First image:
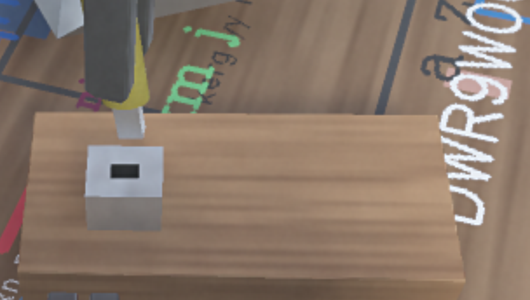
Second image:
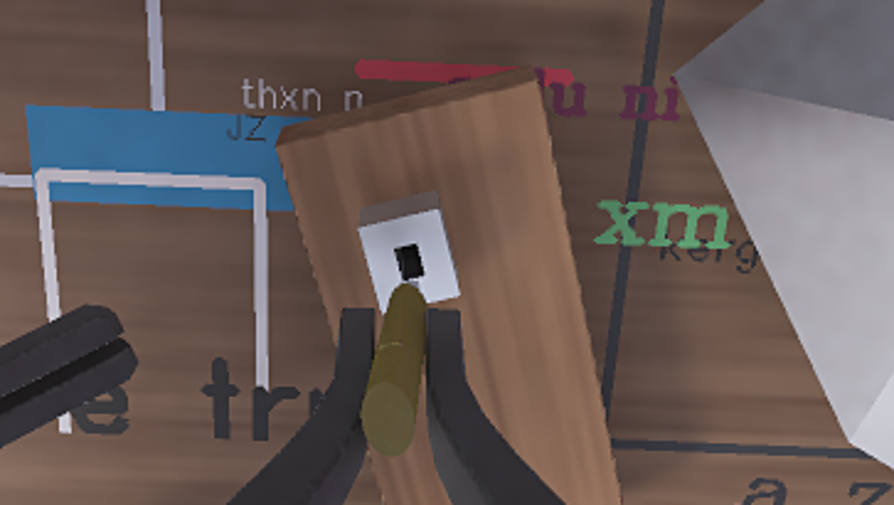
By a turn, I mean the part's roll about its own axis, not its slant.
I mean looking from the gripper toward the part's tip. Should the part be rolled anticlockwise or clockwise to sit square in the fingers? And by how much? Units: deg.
8° clockwise

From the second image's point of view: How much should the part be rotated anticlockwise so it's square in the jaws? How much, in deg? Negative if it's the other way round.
-8

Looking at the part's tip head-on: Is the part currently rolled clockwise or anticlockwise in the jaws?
Clockwise
